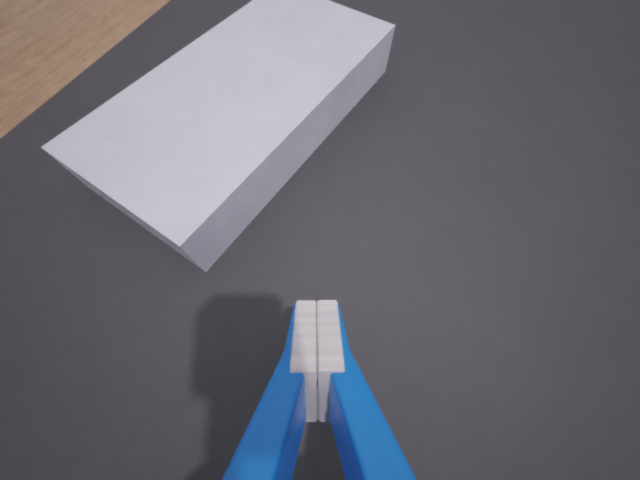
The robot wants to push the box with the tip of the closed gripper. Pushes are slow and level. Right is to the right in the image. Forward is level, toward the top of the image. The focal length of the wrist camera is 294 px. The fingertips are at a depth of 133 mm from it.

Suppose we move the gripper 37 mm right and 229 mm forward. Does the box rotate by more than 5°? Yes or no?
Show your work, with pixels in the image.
The push goes from (316, 323) to (365, 28).
In the image, it goes mostly up.
The center of mass is at (248, 101). Projected to the push's height, it's at (246, 90).
The push's line passes right of the center of mass.
Pushing up, right of the center of mass, turns it counterclockwise.
Answer: Yes

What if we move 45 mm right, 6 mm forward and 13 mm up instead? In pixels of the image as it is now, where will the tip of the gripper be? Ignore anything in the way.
(424, 304)

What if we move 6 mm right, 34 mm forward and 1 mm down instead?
(329, 254)

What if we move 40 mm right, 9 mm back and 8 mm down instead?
(402, 346)

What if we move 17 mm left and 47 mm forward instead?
(285, 231)
